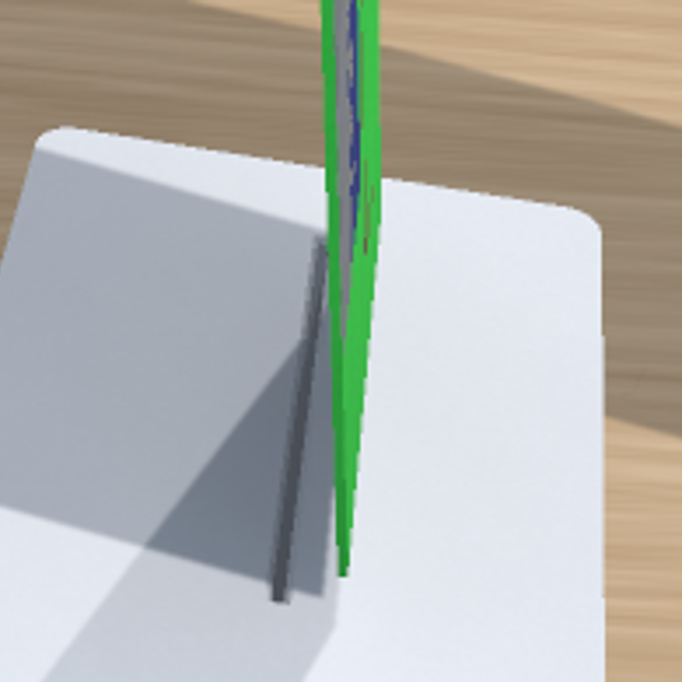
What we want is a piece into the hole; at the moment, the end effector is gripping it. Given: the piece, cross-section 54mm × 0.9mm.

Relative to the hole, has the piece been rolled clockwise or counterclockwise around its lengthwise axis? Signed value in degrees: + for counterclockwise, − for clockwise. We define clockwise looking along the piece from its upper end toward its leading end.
0

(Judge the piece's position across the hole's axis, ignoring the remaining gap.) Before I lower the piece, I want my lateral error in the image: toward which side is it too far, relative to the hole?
The right.

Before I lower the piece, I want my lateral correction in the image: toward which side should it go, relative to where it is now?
The left.

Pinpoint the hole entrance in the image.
(303, 404)

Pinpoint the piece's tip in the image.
(361, 385)

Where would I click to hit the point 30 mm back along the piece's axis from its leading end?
(356, 105)

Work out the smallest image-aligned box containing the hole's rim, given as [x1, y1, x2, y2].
[272, 245, 329, 591]

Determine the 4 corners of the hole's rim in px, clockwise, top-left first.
(318, 245), (329, 246), (285, 591), (272, 589)

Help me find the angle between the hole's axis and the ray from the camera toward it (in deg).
51°

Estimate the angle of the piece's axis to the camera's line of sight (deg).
52°

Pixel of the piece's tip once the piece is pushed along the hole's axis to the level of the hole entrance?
(355, 409)

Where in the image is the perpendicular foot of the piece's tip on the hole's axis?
(308, 379)
